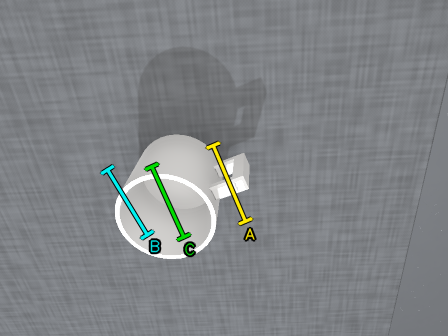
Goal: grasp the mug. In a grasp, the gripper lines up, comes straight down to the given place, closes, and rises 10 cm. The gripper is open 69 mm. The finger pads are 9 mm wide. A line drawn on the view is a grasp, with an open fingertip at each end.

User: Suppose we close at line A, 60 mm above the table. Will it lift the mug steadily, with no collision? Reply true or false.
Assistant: true
